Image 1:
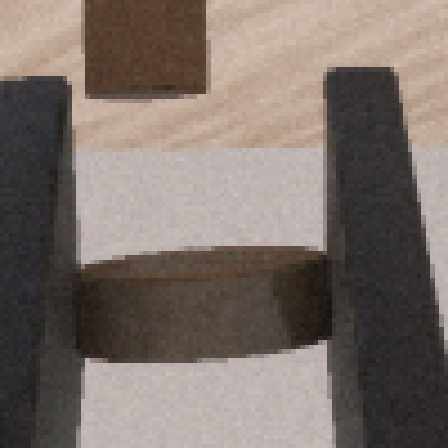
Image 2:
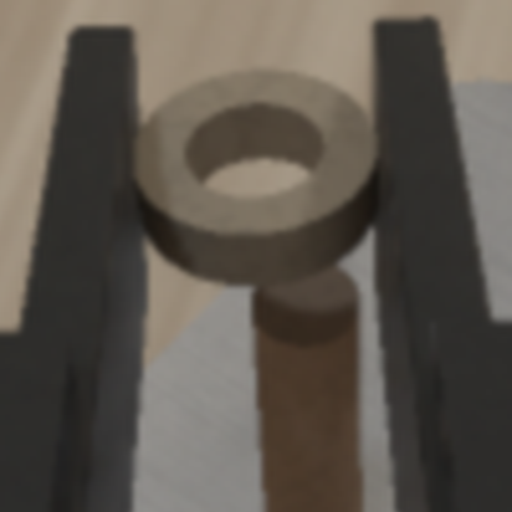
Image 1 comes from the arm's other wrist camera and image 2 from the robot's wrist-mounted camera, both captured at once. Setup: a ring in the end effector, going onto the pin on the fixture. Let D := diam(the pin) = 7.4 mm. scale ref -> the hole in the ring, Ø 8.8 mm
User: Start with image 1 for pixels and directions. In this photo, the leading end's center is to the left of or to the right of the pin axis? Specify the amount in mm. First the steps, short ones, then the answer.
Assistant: Leading end at [199, 261], pin at [147, 93]
Gap along the axis ≈ 10.2 mm
Pushed straight on, it lands at [193, 92]
Its miss has a component of 45.9 px to the right
Scale that way ≈ 16.68 px/mm
Offset = 45.9 / 16.68 = 2.8 mm
Answer: Right, 2.8 mm
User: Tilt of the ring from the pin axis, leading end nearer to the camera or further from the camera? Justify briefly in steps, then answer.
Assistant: If it were straight, the ring would be seen about 87° from end-on
It's seen about 96° from end-on
Its rear end leans 96 - 87 = 9° further from the camera, so its leading end points nearer to the camera
Answer: Nearer
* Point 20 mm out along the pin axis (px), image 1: [159, 427]
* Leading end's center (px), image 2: [259, 205]
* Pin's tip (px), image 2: [305, 301]
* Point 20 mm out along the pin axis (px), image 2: [299, 112]
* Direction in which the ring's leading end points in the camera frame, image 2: [0.10, 0.73, 0.68]
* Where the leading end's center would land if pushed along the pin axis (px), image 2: [264, 298]
